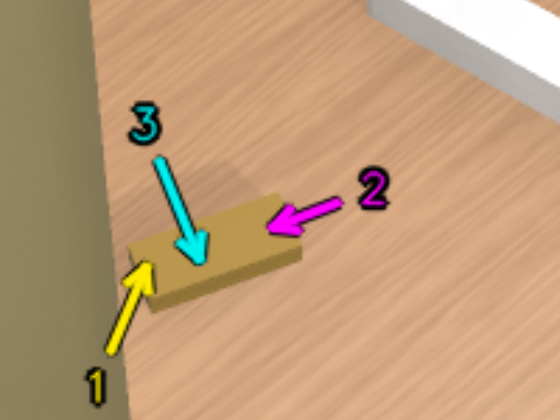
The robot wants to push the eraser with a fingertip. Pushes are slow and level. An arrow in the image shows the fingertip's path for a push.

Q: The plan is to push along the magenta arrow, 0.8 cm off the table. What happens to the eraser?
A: It slides along with almost no turn.
